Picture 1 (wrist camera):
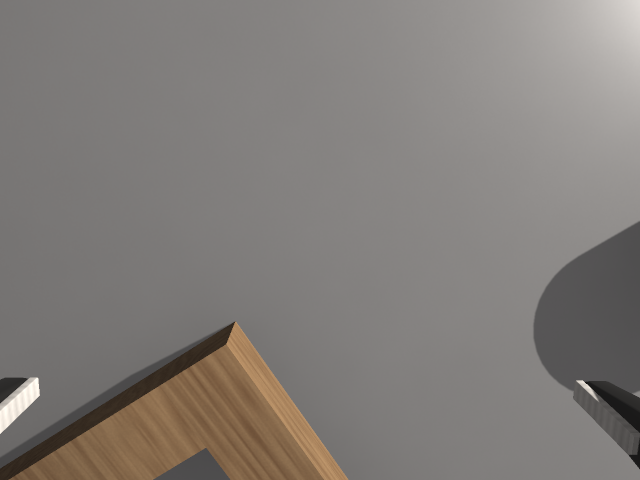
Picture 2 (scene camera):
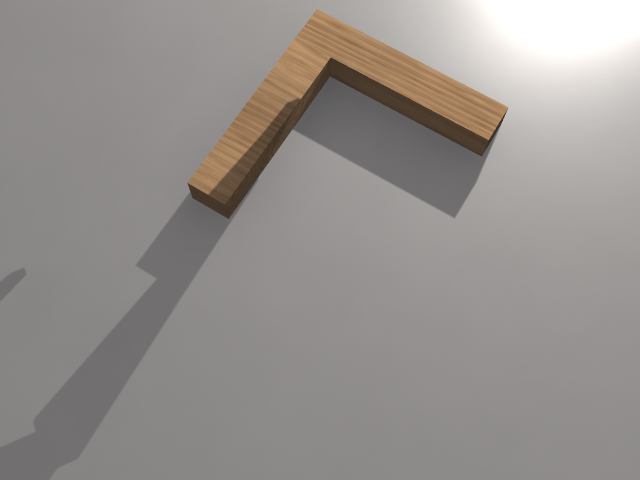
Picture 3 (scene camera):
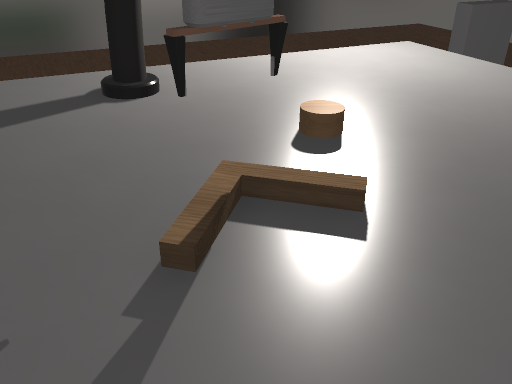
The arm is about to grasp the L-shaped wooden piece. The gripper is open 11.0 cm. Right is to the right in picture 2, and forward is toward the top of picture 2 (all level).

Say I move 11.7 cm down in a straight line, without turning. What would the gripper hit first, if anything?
The table
